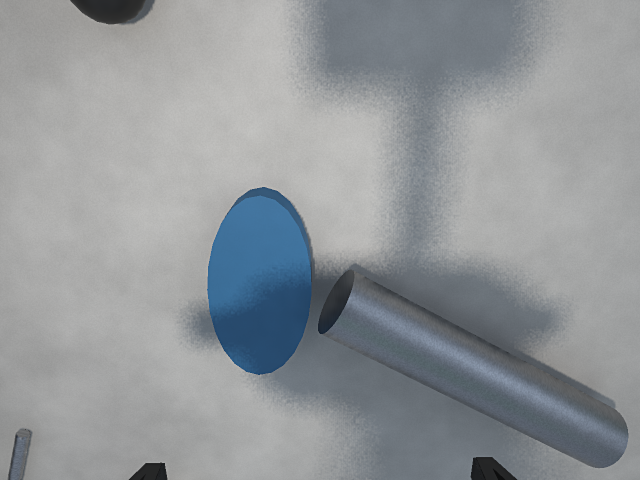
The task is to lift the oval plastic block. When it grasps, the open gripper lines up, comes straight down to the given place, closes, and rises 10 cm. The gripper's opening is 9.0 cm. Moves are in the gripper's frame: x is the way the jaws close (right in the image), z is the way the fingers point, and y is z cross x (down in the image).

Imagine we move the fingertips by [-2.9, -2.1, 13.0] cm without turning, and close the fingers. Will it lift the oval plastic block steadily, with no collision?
No.

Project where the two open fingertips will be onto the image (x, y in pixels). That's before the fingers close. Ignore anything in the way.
[180, 246] and [345, 243]

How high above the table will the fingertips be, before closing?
2.6 cm

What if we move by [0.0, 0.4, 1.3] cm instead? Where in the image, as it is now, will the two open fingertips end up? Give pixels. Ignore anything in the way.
[180, 448] and [457, 443]

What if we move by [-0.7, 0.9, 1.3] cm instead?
[161, 459] and [436, 454]
